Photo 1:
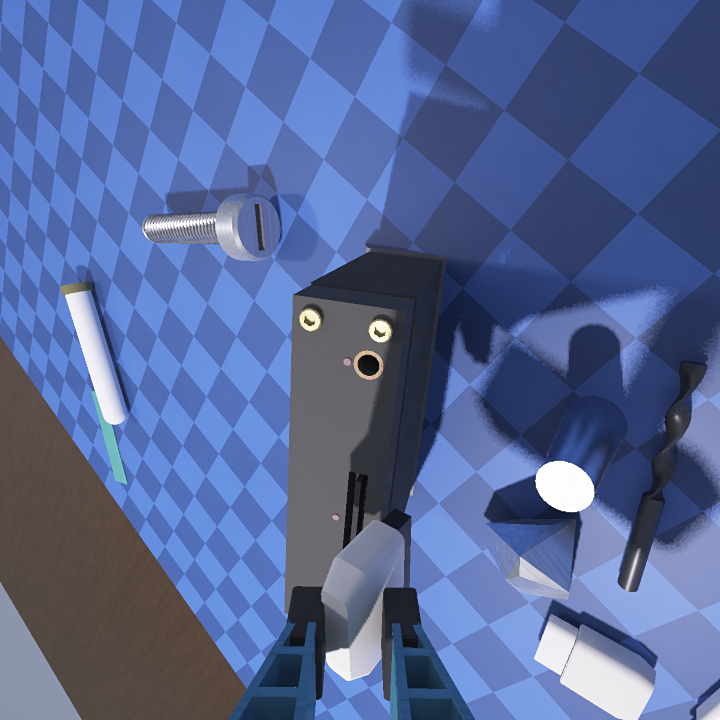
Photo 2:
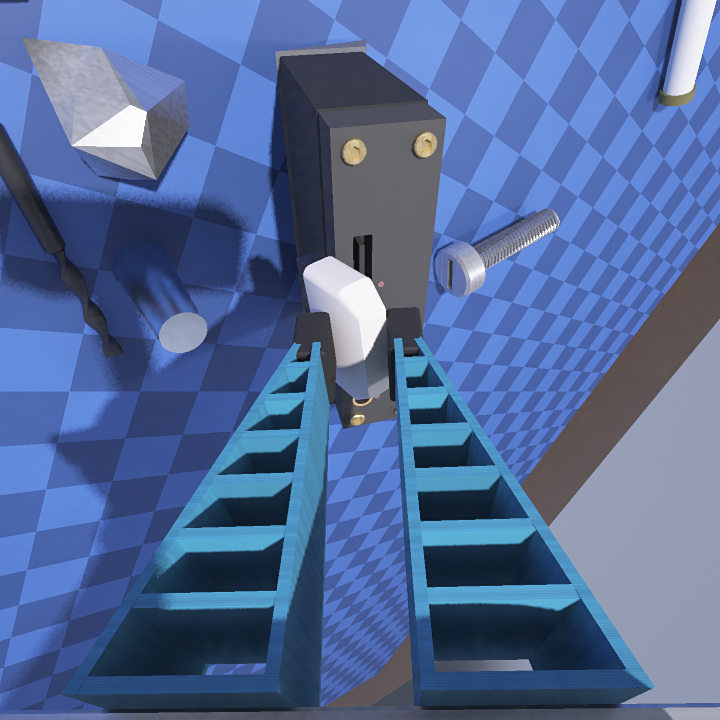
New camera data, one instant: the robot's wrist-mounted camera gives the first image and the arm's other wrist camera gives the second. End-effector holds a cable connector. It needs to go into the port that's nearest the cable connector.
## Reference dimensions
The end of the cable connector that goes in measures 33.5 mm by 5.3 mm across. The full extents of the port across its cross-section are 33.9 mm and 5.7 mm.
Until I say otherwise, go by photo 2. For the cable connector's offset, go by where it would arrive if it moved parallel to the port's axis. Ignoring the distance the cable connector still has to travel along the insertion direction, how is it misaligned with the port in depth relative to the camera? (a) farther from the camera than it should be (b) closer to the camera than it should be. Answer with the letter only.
b
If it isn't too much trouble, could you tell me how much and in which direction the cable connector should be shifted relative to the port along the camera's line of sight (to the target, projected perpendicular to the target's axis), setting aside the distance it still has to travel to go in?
5.6 mm away from the camera
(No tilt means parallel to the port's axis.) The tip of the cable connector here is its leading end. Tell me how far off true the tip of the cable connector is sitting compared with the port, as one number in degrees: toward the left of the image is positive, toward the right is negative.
23°
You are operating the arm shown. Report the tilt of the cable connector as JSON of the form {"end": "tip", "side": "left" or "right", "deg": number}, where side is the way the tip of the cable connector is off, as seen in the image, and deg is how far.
{"end": "tip", "side": "left", "deg": 23}
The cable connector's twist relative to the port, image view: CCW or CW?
CCW
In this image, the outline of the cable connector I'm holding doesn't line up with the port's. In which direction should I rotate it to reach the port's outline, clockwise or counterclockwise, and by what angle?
Clockwise, 4°.
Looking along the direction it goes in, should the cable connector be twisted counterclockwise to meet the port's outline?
No.
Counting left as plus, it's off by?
15.4 mm
